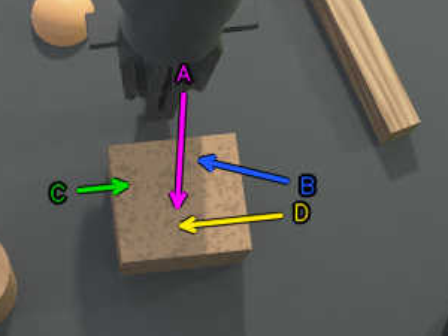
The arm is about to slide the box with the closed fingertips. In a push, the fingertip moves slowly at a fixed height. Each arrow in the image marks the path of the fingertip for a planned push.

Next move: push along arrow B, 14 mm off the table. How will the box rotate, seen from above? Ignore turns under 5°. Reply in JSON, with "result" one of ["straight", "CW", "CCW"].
{"result": "CCW"}
